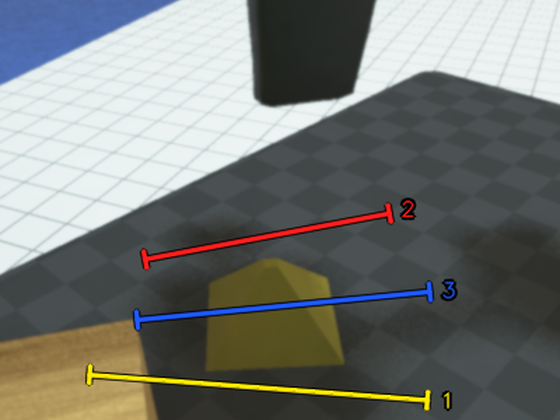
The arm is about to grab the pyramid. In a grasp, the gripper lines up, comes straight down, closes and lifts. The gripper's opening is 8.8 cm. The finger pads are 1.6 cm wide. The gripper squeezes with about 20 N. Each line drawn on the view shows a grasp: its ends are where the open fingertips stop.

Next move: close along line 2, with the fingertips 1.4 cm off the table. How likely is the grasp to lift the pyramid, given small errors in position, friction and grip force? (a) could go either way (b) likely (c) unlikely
c
